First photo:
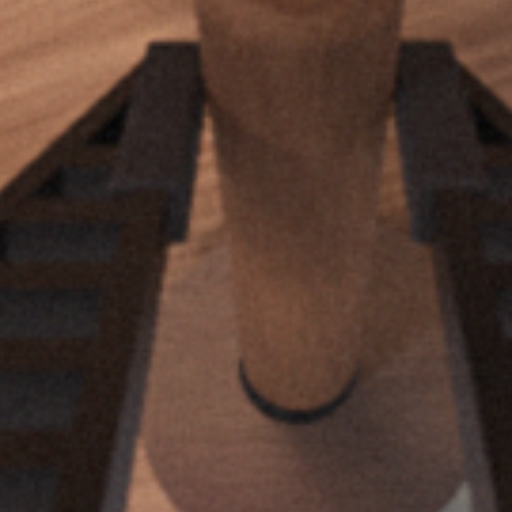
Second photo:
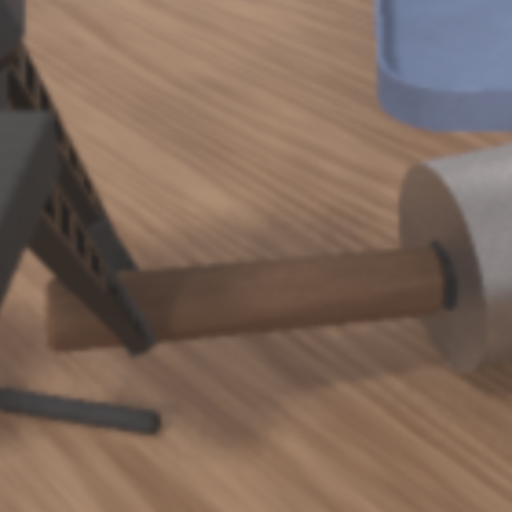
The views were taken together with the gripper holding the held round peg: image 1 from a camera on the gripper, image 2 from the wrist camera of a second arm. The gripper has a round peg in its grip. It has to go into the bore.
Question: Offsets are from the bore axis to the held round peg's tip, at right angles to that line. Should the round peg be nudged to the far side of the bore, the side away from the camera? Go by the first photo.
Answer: No
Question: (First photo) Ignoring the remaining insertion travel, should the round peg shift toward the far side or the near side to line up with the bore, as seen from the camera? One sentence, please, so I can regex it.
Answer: It should shift toward the near side.
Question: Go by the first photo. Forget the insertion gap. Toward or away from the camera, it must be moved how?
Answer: Toward the camera
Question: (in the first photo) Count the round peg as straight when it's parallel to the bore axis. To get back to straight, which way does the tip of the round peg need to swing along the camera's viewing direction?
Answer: Toward the camera
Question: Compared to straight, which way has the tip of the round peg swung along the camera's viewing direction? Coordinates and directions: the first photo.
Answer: Away from the camera
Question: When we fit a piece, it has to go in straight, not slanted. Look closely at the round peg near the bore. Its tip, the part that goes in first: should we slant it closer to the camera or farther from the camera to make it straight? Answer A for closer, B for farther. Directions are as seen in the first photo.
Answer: A
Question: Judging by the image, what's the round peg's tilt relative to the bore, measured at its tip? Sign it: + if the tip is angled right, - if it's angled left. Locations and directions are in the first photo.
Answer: -5°
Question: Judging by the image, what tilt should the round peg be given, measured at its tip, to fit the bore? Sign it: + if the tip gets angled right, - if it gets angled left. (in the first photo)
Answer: 5°
